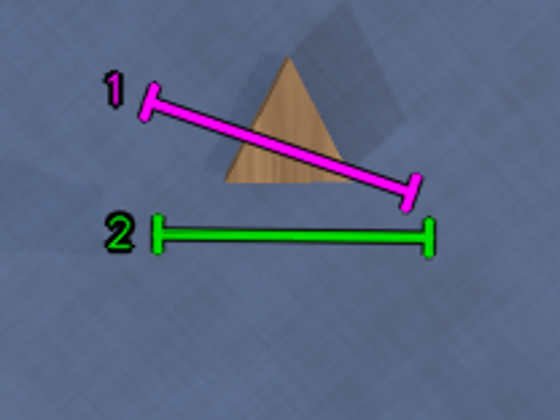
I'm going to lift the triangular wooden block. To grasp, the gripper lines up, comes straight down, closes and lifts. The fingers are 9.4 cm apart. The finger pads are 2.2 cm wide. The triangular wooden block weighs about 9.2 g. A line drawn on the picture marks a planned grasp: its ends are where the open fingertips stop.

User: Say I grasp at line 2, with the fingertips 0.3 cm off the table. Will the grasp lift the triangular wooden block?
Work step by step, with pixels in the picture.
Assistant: Open fingertips: [157, 234] and [429, 237]
Way in: clear.
Between the pads: nothing. They close 1.0 cm to the side of it.
Answer: No.
